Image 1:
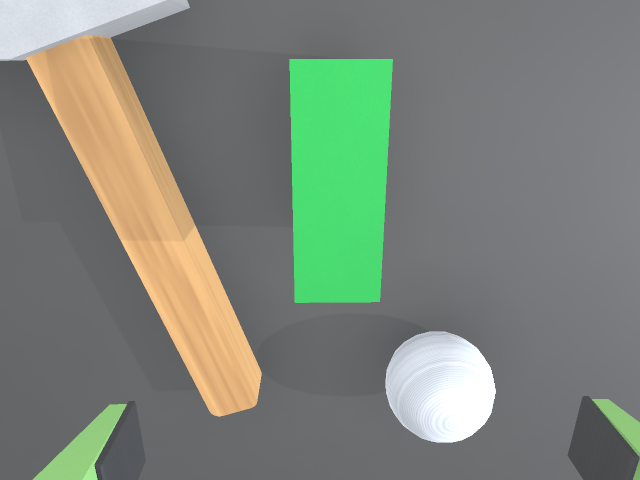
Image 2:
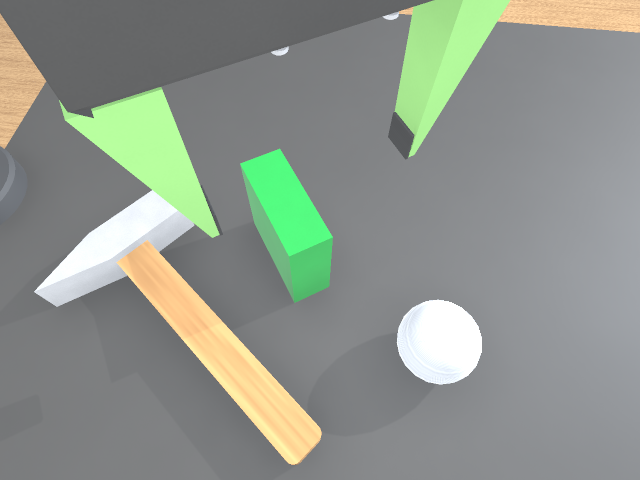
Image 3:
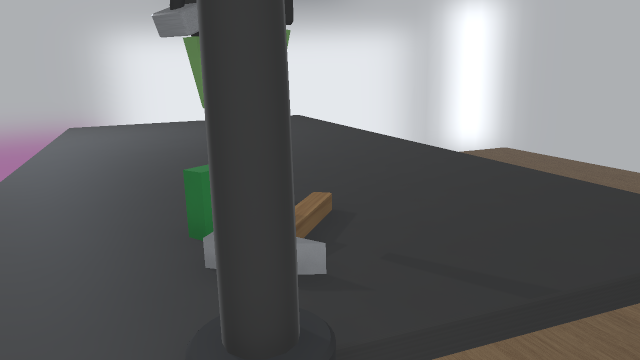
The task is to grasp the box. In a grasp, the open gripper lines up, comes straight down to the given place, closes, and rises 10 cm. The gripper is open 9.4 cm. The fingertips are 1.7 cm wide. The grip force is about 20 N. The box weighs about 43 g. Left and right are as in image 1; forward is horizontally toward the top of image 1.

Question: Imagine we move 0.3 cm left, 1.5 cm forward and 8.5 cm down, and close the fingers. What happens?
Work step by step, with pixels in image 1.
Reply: Open fingertips: [205, 229] and [454, 228]
Their height above the table: 5.1 cm
Way in: clear.
The fingers overlap it by 2.6 cm from their tips.
Width at the pads: 2.8 cm
Once gripped, the pads press on it head-on.
Weight: about 43 g
Center of mass: [333, 166], 2.1 cm horizontally from the middle of where it's gripped
The pads can hold that.
Answer: It's held firmly, and lifts cleanly.

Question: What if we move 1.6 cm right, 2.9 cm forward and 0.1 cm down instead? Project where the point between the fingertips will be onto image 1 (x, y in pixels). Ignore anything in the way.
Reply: [446, 308]

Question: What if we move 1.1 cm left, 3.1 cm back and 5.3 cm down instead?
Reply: [310, 385]

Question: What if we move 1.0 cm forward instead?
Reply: [360, 390]

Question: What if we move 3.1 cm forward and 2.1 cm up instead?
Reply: [379, 369]

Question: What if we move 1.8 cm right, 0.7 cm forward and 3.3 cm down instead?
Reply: [413, 320]

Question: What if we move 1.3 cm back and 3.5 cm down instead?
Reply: [346, 375]

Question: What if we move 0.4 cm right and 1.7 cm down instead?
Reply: [366, 378]
